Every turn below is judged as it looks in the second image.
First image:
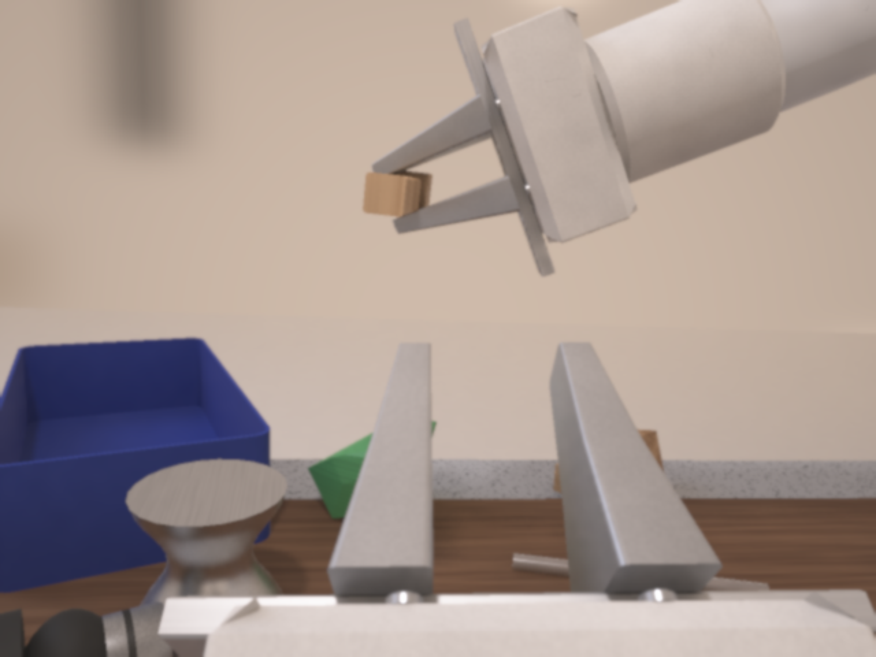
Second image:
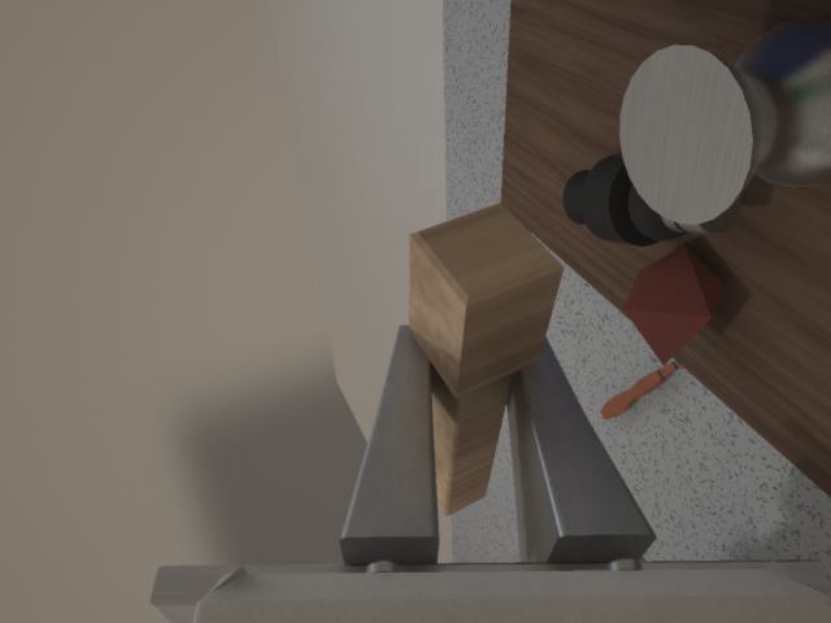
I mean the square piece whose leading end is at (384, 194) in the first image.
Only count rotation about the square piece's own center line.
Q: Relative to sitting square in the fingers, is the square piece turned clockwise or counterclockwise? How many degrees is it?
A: Counterclockwise, 27 degrees

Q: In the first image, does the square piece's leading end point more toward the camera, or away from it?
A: Toward

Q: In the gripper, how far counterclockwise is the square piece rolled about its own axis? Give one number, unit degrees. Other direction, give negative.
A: 27
